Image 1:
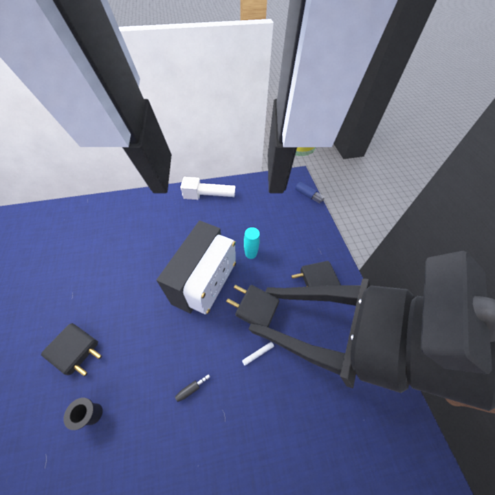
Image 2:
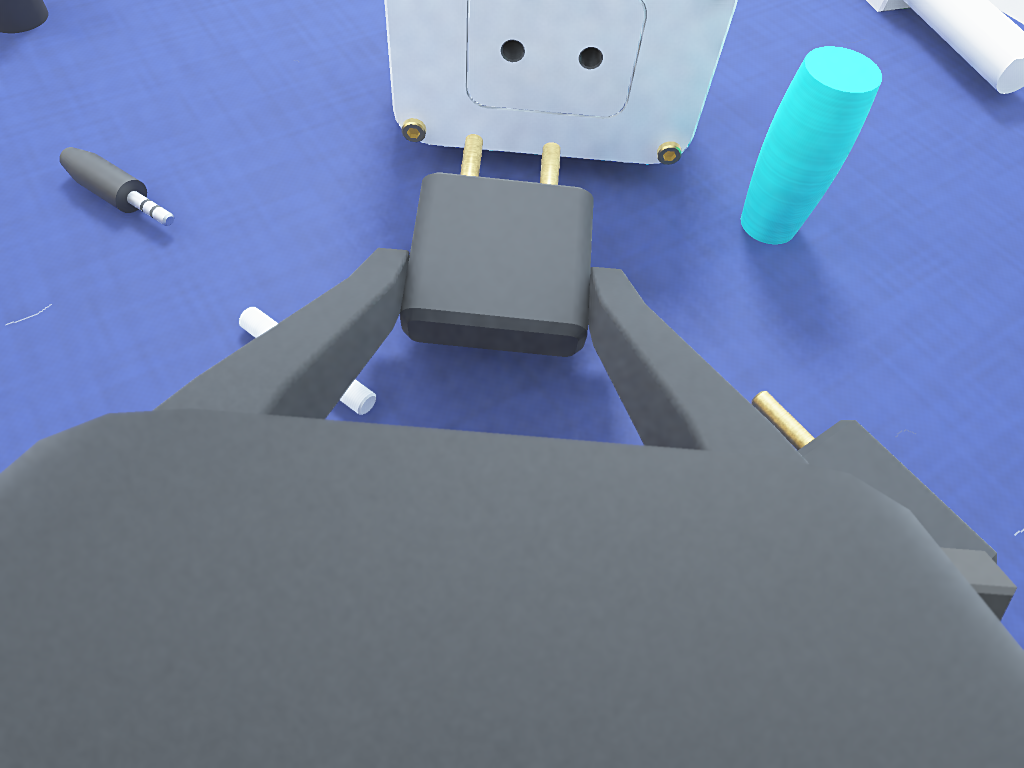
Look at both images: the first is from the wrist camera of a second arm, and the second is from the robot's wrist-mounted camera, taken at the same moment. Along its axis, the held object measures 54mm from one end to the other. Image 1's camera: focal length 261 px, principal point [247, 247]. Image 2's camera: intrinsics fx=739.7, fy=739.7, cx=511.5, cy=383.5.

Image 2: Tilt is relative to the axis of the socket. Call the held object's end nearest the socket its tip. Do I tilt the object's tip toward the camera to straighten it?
No.
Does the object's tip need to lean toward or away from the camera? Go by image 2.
It needs to lean away from the camera.
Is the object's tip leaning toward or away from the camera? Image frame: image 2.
It's leaning toward the camera.
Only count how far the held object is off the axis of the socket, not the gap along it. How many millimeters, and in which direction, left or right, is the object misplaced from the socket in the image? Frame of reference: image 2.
8 mm, left
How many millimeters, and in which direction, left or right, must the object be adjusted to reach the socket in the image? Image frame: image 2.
8 mm, right
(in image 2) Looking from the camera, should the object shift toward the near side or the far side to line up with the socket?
Near side
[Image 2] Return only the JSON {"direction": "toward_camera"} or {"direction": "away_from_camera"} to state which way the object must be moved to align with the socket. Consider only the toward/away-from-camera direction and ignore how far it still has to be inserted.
{"direction": "toward_camera"}
